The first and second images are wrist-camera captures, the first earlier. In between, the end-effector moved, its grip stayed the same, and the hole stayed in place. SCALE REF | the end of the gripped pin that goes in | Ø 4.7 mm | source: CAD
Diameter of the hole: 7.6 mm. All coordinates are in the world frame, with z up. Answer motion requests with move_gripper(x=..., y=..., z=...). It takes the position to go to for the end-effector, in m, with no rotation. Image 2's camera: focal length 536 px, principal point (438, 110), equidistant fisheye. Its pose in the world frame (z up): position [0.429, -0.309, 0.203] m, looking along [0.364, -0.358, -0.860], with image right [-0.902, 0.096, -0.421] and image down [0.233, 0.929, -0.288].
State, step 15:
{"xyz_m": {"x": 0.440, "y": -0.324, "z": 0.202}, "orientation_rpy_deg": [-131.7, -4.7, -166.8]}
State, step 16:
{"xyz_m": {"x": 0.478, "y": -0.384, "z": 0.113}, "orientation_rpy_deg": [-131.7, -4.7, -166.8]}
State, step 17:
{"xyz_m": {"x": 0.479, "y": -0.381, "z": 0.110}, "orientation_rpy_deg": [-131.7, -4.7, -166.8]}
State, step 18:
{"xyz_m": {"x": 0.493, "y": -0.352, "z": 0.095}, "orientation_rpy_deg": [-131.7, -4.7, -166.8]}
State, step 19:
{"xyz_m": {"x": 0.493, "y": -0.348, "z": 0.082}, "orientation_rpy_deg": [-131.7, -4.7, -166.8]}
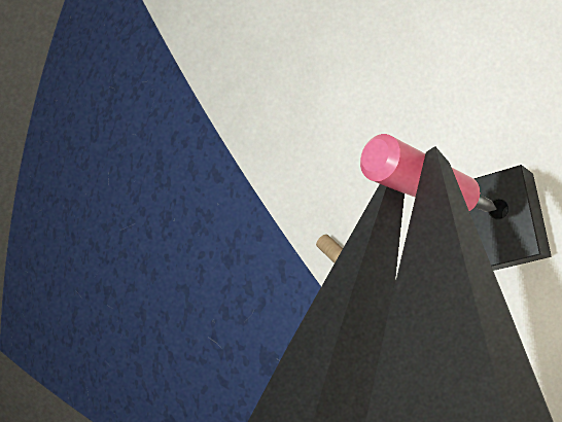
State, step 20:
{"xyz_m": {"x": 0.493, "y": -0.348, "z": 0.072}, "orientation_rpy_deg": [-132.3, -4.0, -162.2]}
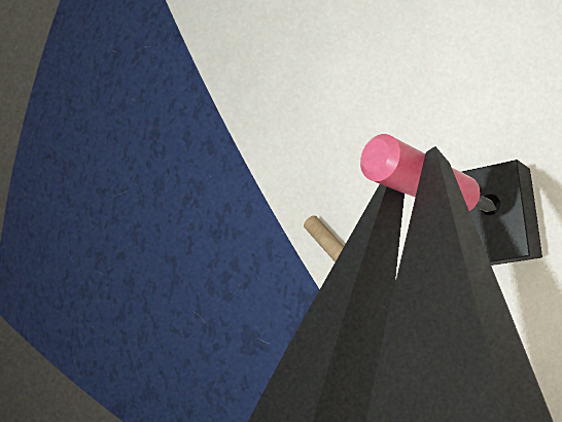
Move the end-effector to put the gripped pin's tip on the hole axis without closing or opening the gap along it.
move_gripper(x=0.495, y=-0.350, z=0.072)
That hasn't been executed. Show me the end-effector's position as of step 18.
{"x": 0.493, "y": -0.352, "z": 0.095}
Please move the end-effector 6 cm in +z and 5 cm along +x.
move_gripper(x=0.543, y=-0.348, z=0.132)
